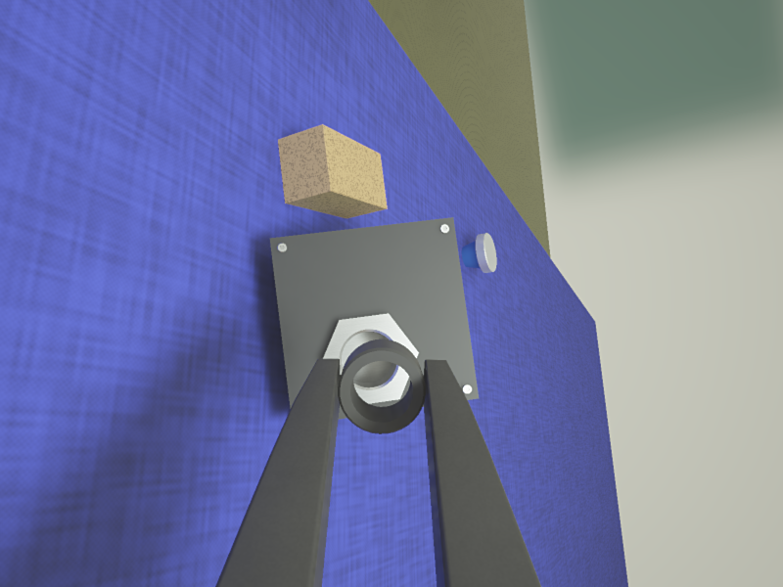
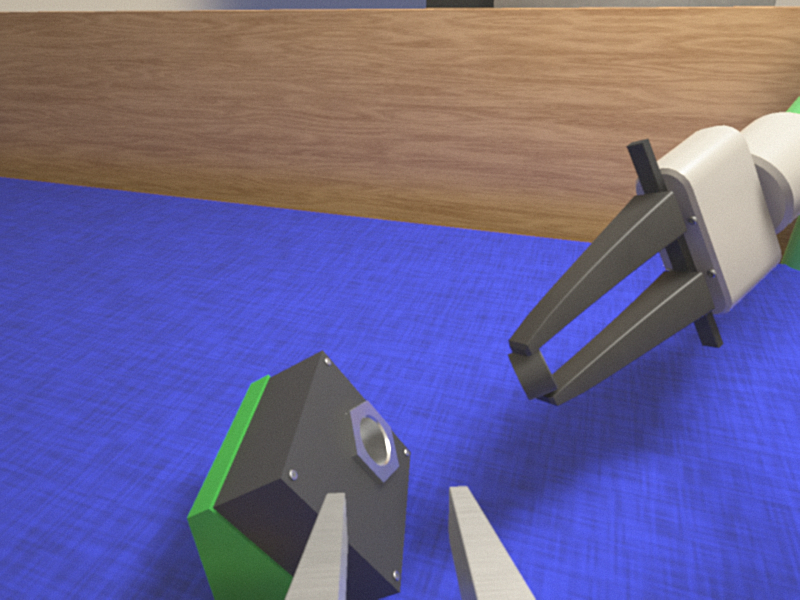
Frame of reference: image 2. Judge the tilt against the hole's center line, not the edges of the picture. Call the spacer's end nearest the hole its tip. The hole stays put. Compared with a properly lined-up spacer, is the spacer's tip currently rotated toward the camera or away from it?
The tip is rotated 9.5° toward the camera.

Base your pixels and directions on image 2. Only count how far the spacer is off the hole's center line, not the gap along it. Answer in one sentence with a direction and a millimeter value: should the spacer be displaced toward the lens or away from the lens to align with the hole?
It should be displaced 1.3 mm toward the lens.
